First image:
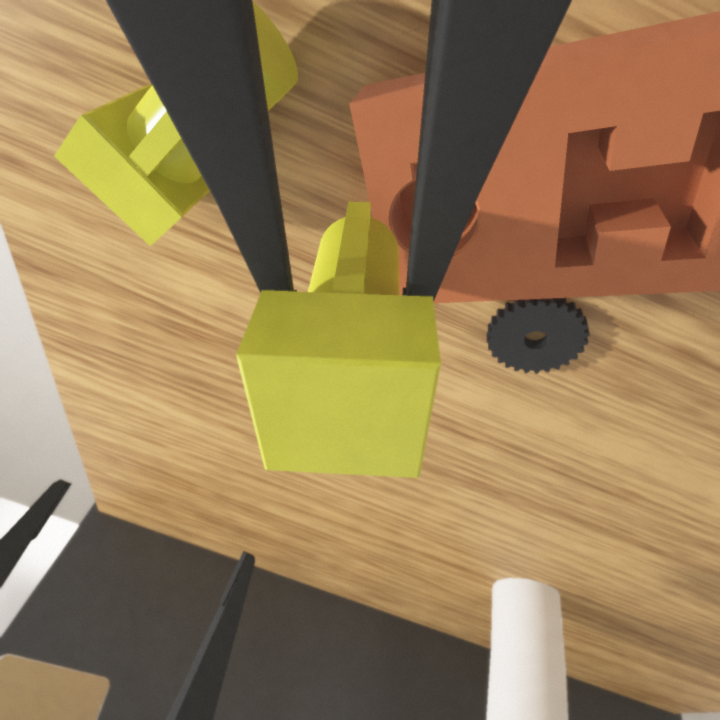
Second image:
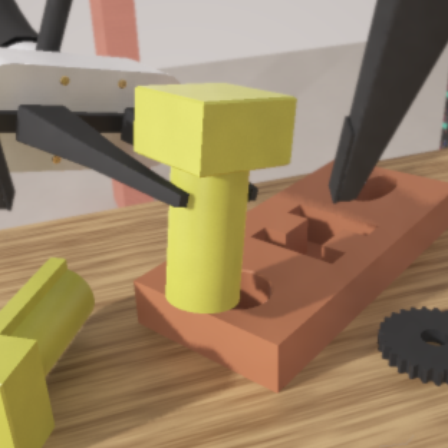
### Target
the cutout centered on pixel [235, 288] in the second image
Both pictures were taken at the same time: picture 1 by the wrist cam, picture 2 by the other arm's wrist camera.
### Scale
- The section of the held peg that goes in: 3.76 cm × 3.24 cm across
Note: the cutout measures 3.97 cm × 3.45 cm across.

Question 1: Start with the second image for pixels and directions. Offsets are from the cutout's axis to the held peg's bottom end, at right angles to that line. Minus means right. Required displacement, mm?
-15 mm
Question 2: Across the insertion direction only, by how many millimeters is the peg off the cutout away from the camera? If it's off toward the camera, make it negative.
-25 mm
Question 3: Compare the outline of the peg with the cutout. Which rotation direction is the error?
Clockwise
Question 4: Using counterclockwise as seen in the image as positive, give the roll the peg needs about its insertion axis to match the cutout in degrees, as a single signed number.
13
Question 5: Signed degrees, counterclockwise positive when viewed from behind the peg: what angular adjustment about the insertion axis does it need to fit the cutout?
+13
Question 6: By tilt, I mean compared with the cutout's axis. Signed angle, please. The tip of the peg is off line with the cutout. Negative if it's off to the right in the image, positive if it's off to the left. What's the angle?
6°
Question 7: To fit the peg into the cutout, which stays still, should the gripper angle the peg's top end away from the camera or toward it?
Angle the top end 8 degrees toward the camera.
